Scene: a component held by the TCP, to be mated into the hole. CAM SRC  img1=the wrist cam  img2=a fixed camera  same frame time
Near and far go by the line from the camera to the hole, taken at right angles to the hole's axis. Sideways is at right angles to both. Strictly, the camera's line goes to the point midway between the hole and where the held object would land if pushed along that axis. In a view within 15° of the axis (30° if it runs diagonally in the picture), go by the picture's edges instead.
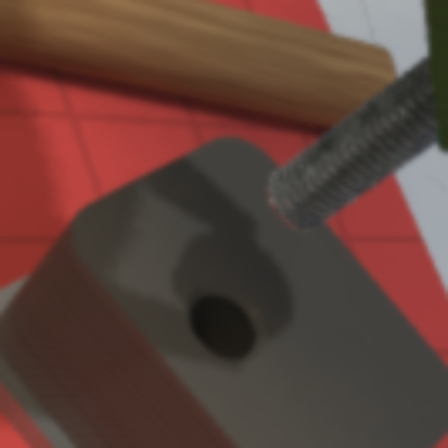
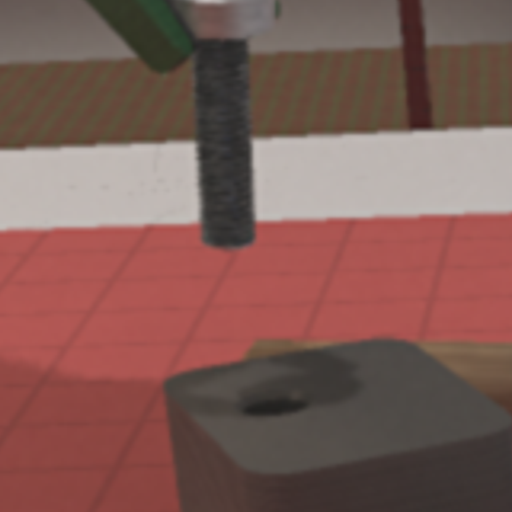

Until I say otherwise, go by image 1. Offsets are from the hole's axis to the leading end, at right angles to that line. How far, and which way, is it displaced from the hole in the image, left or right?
4.2 mm left
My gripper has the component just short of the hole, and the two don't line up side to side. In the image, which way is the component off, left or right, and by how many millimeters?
Left, 4.2 mm
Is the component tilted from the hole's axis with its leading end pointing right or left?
left
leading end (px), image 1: (293, 201)
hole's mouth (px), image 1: (227, 322)
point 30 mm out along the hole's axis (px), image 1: (359, 186)
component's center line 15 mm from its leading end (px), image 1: (382, 136)
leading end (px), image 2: (228, 240)
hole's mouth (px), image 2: (275, 402)
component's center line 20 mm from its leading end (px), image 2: (222, 104)
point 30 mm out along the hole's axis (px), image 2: (250, 199)
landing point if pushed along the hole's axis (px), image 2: (248, 399)
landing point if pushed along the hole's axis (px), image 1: (194, 308)
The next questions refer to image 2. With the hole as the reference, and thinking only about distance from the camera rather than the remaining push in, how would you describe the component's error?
Further from the camera than the target
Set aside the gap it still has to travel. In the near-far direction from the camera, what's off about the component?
It's too far from the camera.
